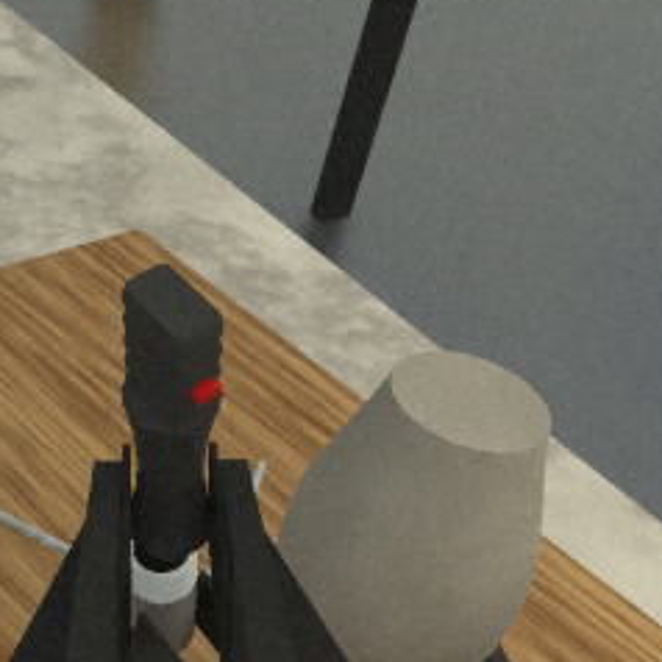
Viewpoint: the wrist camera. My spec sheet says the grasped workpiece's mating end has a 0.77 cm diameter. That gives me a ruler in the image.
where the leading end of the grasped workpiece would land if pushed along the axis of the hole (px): [170, 555]
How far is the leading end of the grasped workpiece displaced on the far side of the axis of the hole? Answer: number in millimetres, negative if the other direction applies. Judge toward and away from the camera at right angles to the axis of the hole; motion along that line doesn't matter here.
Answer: -1.2
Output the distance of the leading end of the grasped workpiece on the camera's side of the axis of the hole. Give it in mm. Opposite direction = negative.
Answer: 1.2
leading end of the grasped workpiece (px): [170, 541]
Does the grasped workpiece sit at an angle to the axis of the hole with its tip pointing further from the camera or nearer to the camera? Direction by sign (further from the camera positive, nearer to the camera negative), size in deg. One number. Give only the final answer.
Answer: 2
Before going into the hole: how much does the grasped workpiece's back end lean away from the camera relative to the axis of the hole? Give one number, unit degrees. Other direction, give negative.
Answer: -2
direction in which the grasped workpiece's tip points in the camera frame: [0.01, 0.58, 0.82]
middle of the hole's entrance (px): [161, 549]
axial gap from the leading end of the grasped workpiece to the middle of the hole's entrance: 4.0 mm
